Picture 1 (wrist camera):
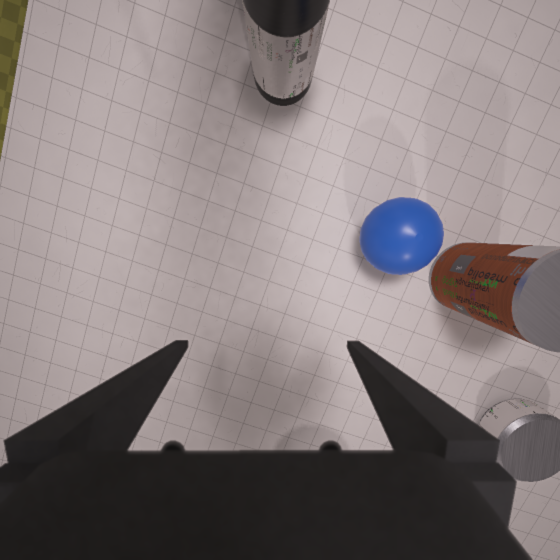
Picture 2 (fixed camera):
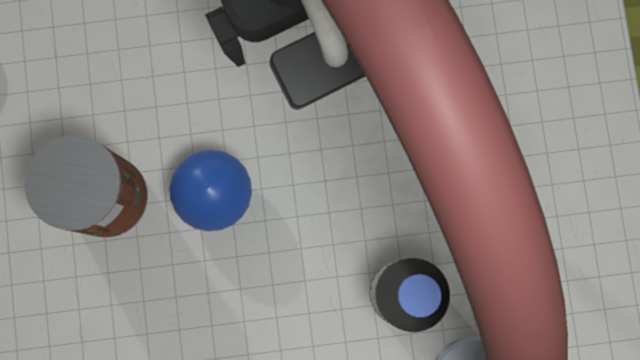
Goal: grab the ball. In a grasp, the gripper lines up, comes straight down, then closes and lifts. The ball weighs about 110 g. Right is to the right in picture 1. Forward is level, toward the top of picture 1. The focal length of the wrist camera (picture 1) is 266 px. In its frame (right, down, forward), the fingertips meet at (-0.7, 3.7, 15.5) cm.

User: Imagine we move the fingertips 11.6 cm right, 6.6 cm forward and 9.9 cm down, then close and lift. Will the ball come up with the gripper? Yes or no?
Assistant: Yes
